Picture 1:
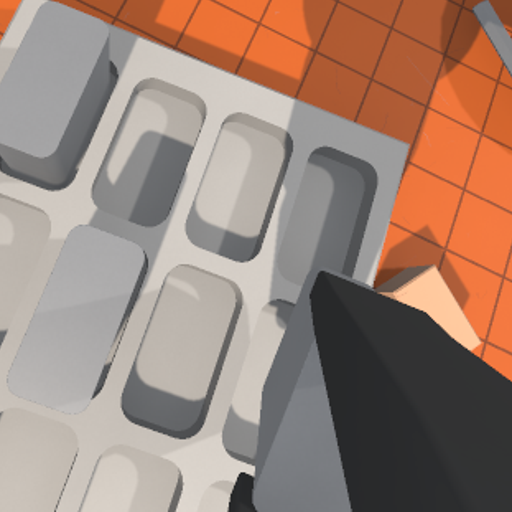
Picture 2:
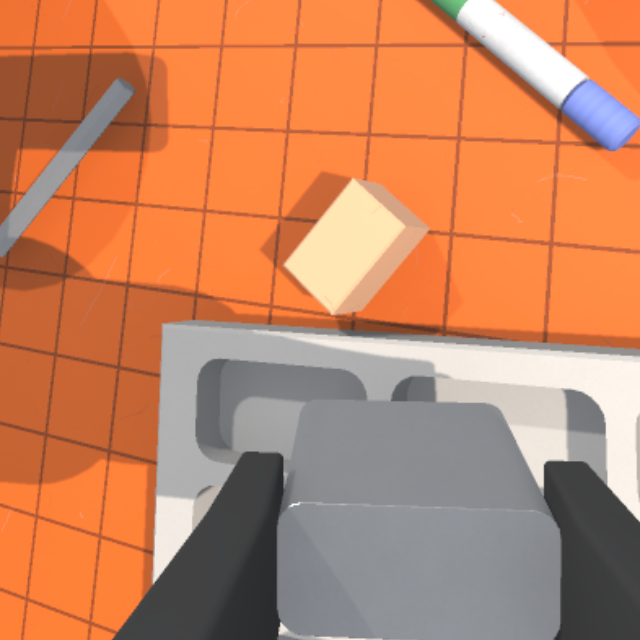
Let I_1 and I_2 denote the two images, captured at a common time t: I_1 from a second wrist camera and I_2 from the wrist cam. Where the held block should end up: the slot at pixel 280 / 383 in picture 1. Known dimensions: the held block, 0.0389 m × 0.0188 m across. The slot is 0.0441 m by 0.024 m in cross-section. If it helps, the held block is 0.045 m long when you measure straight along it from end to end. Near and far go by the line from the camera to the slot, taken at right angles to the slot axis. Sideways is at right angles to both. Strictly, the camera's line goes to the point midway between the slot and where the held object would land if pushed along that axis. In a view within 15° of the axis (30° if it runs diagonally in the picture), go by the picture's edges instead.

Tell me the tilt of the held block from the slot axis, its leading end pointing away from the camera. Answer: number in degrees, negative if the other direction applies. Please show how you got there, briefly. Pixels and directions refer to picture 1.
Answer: Leading end at (318, 344)
30 mm back along its center line: (325, 398)
If it were straight, that would be at (362, 354)
The difference has a component of 20.2 px closer to the camera
At about 4.56 px/mm, that's 20.2 / 4.56 = 4.4 mm
Its rear end leans asin(4.4 / 30) = 8° that way, so its leading end points farther from the camera
Answer: +8

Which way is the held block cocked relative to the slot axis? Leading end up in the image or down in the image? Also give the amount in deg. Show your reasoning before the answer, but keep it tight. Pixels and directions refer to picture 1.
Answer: Leading end at (318, 344)
30 mm back along its center line: (325, 398)
If it were straight, that would be at (362, 354)
The difference has a component of 53.8 px down in the image
At about 4.97 px/mm, that's 53.8 / 4.97 = 10.8 mm
Its rear end leans asin(10.8 / 30) = 21° that way, so its leading end points up in the image
Answer: Up, 21 degrees

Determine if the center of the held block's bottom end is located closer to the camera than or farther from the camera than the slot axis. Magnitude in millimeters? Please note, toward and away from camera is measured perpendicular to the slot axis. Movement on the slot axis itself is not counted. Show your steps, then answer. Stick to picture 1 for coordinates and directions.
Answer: Picture 1: leading end at (318, 344), slot at (280, 383)
Picture 2: leading end at (401, 449), slot at (492, 442)
Let g be the gap along the axis, d the offset away from picture 1's camera, and s the offset downward in picture 1
s ≈ -12.7 mm
In picture 1 it looks 5.1 mm out along the axis: 0.27 g + 0.95 d + 0.11 s = 5.1
In picture 2 it looks 14.4 mm out along the axis: 0.3 g - 0.65 d - 0.7 s = 14.4
Solving: g = 20.5 mm, d = 1.0 mm
Answer: Farther, 1.0 mm
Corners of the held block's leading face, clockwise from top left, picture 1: (312, 261), (380, 289), (325, 427), (258, 399)
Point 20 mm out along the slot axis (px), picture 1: (300, 393)
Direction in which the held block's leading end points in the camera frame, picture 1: [0.08, -0.02, 1.00]
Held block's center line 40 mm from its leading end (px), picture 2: (414, 555)
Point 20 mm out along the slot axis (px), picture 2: (468, 463)
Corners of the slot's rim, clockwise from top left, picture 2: (390, 373), (605, 392), (608, 520), (390, 488)
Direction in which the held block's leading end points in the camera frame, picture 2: [0.08, -0.02, 1.00]
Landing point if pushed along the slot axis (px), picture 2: (432, 430)
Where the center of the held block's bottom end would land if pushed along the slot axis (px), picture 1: (297, 339)
